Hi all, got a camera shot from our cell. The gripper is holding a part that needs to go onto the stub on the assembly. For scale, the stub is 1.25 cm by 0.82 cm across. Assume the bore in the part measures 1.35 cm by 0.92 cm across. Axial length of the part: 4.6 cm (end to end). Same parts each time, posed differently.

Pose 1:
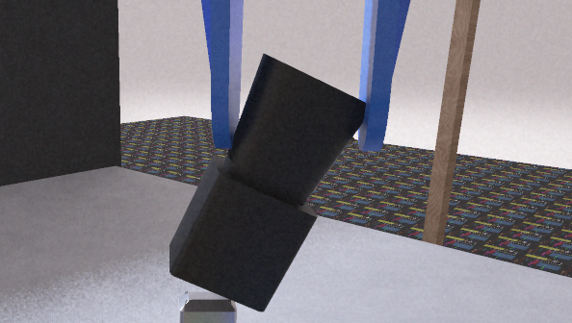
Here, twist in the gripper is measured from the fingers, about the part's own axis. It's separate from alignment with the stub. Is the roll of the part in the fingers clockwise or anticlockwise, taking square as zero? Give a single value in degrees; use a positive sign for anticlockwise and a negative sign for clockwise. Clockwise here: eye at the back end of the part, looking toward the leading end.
13
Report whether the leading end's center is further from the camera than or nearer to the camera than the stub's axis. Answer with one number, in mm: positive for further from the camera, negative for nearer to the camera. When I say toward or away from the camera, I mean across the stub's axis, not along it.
-1.2
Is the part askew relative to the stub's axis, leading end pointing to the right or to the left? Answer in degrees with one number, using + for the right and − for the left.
-24
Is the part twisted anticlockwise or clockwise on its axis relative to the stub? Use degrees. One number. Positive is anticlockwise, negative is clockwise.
-1
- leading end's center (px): (214, 277)

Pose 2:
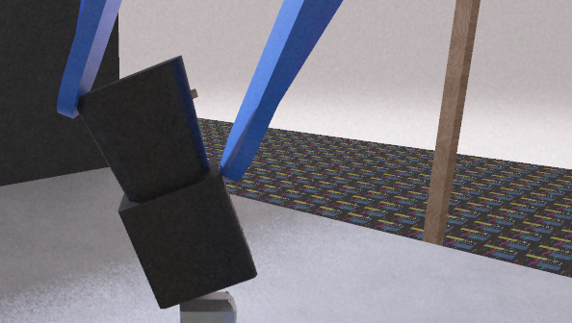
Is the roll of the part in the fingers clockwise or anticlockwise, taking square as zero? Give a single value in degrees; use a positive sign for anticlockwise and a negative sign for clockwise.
0
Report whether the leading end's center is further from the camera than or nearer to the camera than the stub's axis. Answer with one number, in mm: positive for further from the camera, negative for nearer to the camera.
0.3
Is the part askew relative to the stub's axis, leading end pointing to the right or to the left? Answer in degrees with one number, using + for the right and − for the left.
22
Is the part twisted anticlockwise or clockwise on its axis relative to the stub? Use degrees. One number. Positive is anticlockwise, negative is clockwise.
-2
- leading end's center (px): (207, 278)

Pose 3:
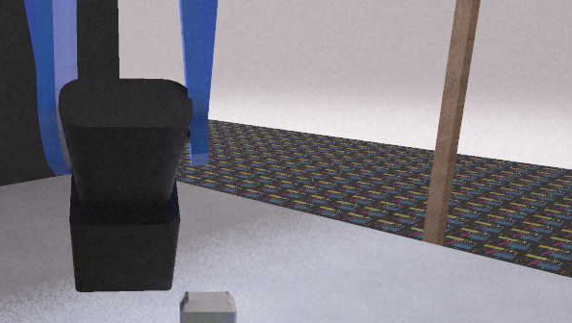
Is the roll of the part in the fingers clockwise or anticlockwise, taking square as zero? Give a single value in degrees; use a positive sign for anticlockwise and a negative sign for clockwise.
2
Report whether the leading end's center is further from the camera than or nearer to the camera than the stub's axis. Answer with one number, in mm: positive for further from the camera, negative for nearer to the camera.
8.9
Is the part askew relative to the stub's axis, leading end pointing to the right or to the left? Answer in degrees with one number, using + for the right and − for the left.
-3
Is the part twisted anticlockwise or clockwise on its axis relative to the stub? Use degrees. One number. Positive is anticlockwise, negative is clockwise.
4
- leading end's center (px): (123, 261)

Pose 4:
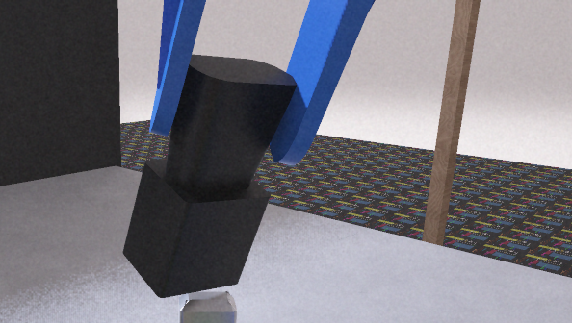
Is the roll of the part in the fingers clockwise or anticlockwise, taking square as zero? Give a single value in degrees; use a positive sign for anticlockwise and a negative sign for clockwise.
32
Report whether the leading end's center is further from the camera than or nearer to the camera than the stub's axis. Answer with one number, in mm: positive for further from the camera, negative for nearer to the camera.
2.8
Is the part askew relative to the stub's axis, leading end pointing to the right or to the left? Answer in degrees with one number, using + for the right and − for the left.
-14
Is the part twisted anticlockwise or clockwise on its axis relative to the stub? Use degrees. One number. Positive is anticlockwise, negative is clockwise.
32
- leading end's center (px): (180, 268)

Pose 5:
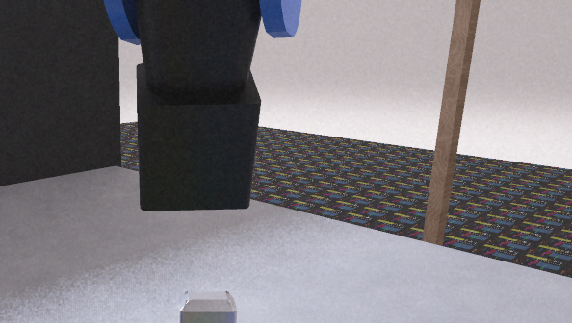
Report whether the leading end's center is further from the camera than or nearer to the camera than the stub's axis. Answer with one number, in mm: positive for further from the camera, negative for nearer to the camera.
-1.2
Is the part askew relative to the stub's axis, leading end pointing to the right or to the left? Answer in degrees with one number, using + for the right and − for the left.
-1
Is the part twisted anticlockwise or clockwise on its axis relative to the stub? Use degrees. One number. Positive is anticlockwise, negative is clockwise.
2
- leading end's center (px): (192, 185)

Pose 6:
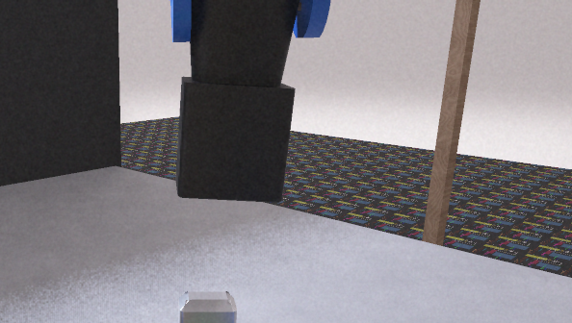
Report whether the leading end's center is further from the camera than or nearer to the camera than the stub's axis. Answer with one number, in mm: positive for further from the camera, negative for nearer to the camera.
5.4
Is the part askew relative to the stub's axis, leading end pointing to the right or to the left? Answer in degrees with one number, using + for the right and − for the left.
-3
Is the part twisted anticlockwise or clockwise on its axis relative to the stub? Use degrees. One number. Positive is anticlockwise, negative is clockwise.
0
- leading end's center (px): (226, 190)
